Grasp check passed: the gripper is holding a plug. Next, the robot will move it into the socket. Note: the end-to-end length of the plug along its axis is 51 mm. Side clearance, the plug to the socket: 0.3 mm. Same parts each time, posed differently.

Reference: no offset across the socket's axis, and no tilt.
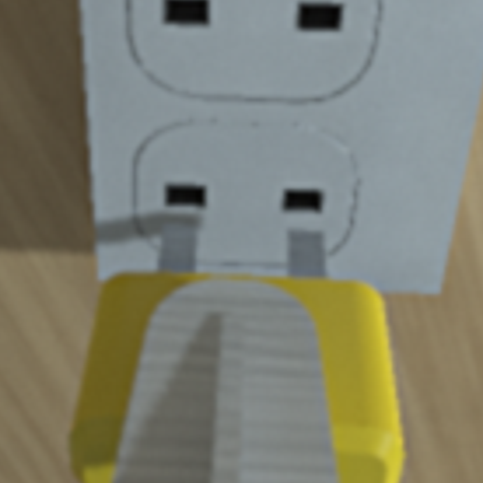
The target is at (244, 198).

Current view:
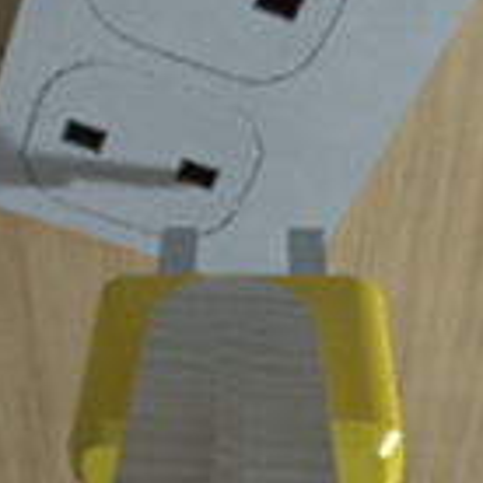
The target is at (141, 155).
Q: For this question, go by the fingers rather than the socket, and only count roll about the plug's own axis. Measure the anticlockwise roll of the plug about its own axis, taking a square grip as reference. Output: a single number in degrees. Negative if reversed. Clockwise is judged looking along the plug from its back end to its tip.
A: 2.9
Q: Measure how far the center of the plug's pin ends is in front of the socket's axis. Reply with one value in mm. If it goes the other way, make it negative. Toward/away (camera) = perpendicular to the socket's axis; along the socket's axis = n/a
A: -6
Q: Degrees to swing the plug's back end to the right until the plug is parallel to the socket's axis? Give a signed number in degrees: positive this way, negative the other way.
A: 0.0
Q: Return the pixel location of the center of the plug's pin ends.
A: (242, 234)
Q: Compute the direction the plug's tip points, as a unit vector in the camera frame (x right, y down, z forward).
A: [0.03, -0.56, 0.83]
